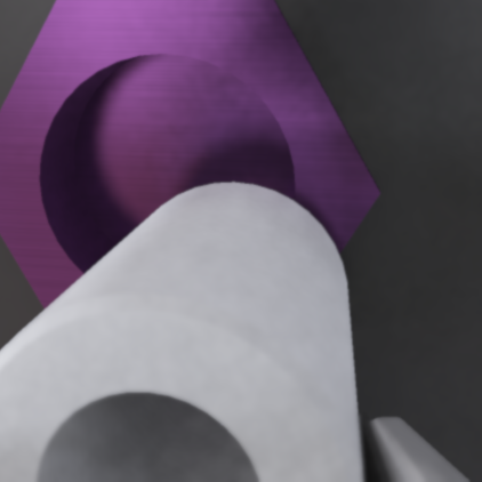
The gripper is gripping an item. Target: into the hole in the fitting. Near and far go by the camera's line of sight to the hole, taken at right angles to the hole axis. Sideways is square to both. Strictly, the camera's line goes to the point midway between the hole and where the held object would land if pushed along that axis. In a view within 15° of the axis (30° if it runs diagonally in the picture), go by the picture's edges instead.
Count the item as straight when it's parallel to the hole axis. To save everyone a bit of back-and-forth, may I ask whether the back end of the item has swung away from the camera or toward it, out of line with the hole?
Toward

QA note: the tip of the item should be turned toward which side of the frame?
Left

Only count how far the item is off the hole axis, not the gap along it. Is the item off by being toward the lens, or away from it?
Away from the lens, 7.1 mm.

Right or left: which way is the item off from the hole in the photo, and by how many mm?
Right, 14.7 mm
